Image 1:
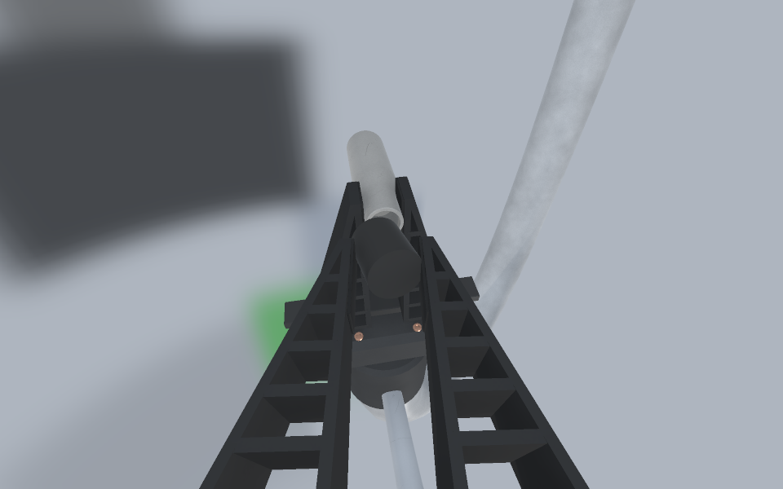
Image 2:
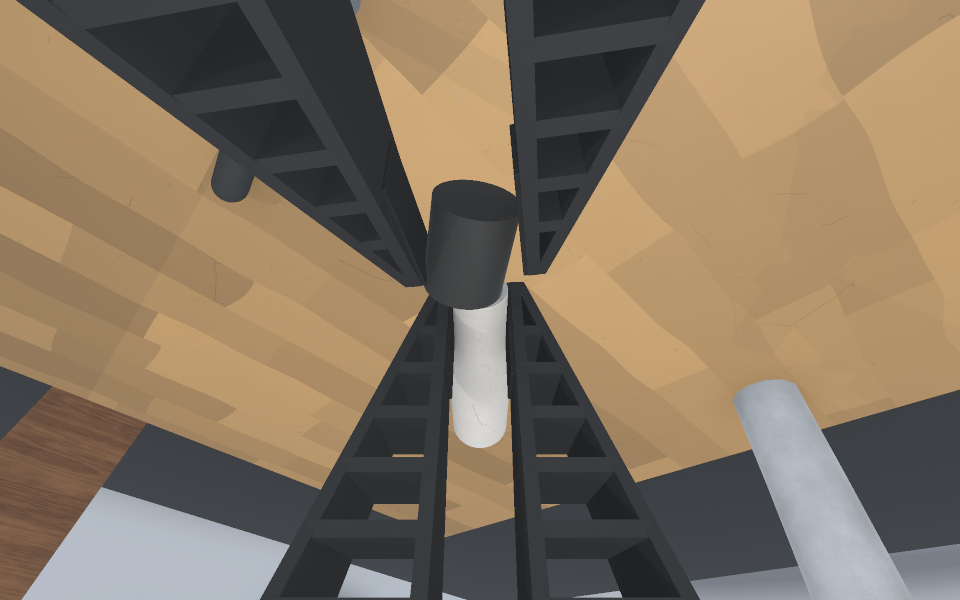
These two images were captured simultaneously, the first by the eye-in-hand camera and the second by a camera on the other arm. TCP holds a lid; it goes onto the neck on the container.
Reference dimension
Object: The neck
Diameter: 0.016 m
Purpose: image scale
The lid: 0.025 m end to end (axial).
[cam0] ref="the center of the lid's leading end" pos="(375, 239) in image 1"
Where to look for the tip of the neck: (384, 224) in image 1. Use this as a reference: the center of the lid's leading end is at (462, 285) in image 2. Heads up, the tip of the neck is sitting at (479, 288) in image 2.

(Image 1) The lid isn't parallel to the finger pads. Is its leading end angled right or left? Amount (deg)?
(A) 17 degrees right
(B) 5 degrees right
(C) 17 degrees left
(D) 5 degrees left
C
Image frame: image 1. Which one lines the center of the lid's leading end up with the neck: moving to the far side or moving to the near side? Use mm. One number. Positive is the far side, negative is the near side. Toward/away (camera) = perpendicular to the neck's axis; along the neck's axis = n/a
-3.1
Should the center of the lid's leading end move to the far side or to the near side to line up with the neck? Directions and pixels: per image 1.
Near side
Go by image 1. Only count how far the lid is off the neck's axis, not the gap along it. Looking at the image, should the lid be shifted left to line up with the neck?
No
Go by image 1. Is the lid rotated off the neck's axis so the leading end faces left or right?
Left
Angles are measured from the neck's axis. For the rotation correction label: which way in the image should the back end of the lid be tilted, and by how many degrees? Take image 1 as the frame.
Left, 10°
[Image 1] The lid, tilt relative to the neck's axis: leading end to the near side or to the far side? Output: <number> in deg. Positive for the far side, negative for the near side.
+5
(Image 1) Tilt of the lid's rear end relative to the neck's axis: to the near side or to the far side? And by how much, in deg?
5 degrees to the near side
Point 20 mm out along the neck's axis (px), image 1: (393, 255)
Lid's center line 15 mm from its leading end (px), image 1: (387, 259)
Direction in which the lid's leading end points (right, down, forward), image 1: [-0.32, -0.51, 0.80]
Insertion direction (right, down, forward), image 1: [-0.17, -0.63, 0.76]
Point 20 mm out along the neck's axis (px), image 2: (479, 230)
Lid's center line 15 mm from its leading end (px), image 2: (470, 236)
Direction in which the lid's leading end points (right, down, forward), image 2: [-0.16, 0.77, 0.61]
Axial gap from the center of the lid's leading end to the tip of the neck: 5.0 mm
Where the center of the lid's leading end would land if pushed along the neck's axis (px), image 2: (463, 298)
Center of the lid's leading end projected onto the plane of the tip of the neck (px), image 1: (374, 232)
